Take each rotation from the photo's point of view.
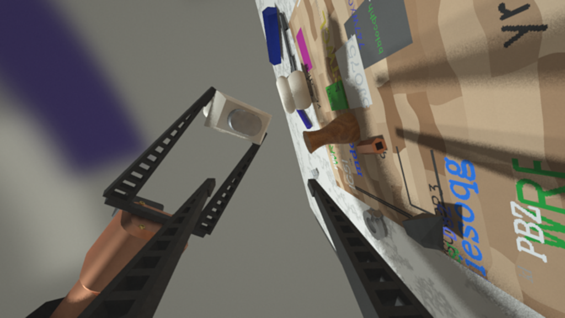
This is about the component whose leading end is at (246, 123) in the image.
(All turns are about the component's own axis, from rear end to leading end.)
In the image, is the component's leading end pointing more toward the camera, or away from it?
toward

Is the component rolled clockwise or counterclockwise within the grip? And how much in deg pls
counterclockwise, 17 deg

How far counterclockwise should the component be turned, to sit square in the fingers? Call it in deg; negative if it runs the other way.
-17
